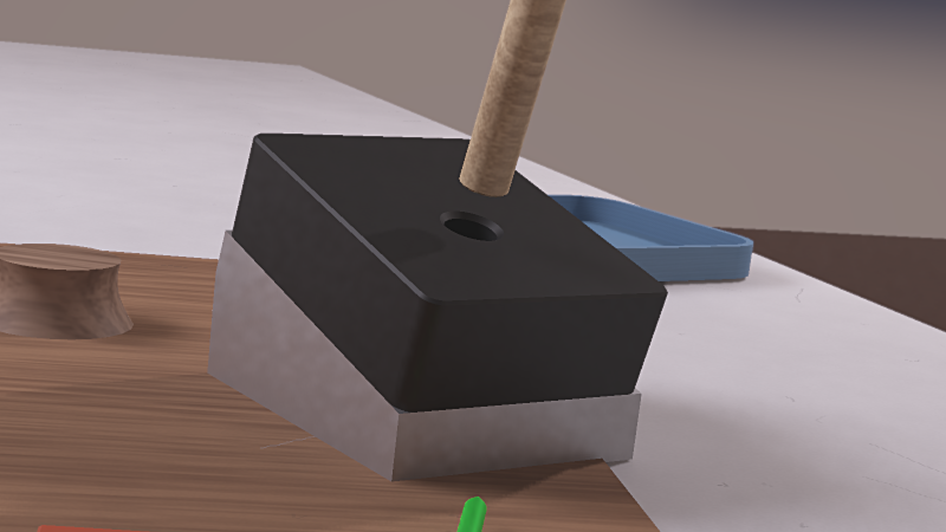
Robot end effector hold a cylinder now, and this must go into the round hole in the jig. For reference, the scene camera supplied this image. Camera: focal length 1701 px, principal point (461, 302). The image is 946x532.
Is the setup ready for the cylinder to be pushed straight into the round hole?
Yes. It's lined up and straight, so guide it straight in.

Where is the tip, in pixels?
(483, 187)

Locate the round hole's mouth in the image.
(472, 225)

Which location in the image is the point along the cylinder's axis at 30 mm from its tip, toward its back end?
(523, 50)

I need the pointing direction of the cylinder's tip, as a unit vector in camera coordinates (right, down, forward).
[-0.26, 0.88, 0.40]

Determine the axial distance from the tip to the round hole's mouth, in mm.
9.0 mm

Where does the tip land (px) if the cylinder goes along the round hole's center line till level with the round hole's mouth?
(471, 226)
